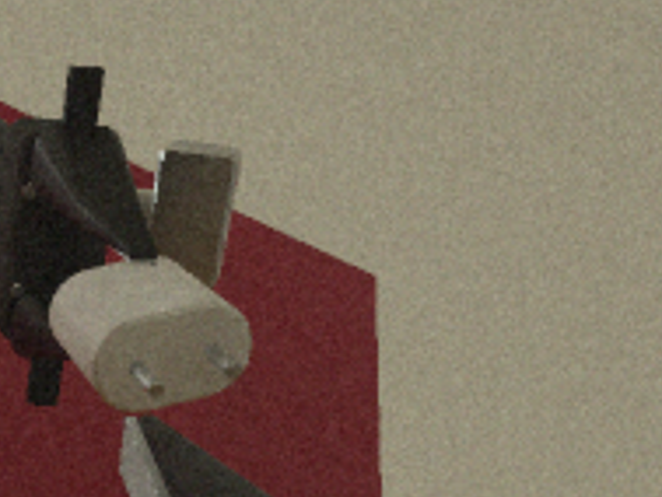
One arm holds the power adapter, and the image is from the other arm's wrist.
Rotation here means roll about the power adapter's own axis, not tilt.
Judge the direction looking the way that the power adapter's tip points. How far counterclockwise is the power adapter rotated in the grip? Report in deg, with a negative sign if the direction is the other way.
-16
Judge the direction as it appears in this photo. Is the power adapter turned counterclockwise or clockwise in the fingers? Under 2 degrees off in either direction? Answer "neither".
Counterclockwise
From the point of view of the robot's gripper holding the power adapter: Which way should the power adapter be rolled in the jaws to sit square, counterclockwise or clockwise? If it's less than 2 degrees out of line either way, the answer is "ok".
Counterclockwise
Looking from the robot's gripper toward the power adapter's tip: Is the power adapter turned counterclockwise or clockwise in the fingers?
Clockwise
